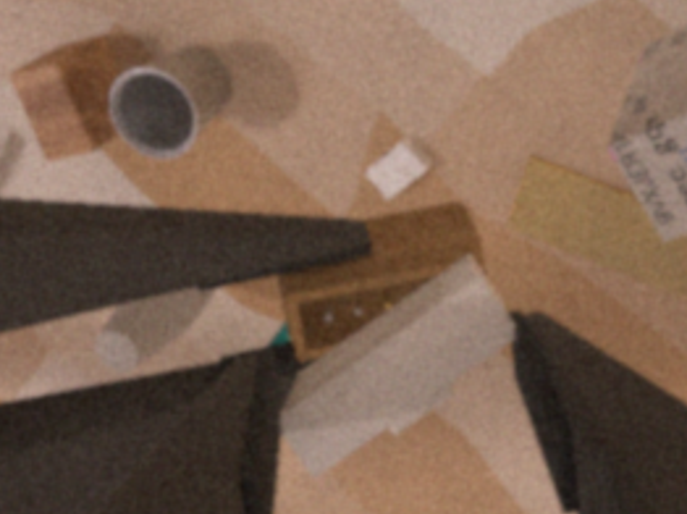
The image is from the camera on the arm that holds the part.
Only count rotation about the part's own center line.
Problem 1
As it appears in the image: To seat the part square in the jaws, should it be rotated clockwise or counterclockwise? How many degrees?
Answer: Clockwise, 28°
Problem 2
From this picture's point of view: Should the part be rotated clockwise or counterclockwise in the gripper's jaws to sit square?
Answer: Clockwise
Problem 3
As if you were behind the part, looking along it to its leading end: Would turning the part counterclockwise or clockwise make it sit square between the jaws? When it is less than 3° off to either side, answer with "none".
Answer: Clockwise
